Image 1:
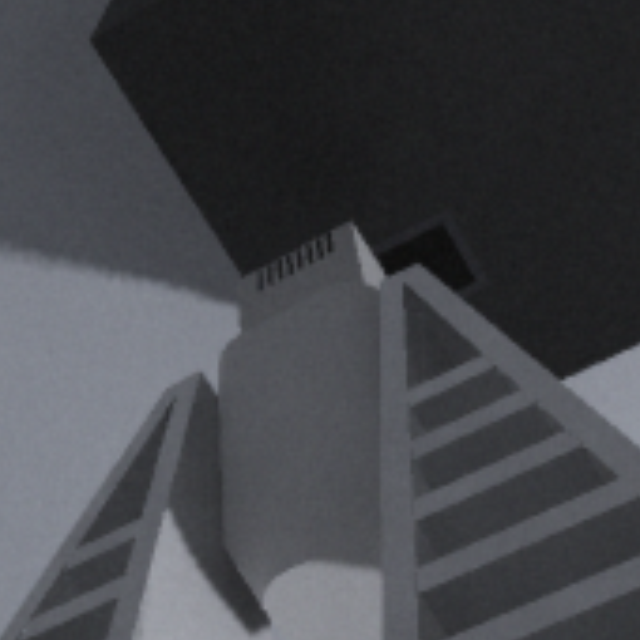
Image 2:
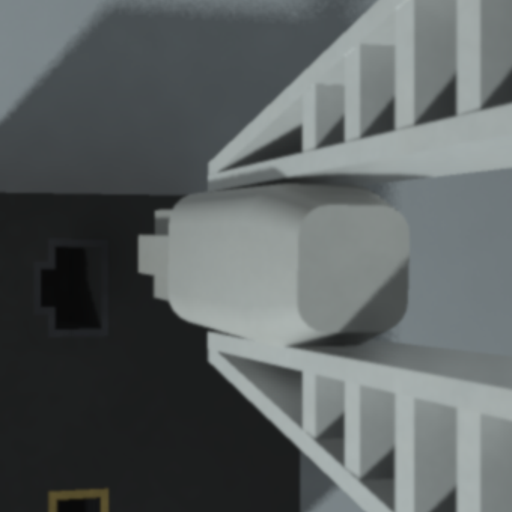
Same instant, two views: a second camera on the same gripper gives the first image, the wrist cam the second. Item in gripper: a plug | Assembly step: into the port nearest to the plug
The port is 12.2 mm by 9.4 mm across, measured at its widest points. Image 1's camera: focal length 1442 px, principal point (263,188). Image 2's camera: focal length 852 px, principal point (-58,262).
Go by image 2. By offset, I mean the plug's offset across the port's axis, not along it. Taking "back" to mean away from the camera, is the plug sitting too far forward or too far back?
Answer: too far back
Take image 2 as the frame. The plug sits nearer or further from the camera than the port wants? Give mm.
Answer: Further, 9.6 mm.
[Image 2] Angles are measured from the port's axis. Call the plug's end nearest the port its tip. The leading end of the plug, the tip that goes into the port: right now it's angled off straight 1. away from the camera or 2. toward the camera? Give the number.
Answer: 1
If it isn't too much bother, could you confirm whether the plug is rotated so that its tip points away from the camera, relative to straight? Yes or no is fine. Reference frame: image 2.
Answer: Yes
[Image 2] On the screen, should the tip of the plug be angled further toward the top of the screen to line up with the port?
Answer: No
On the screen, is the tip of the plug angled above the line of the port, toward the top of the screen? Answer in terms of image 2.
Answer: Yes
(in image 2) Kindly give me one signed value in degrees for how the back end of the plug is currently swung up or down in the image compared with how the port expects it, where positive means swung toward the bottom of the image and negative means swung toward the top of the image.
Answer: +2.5°
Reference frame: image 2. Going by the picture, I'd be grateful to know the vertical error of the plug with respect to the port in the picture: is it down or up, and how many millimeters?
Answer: Up, 5.2 mm
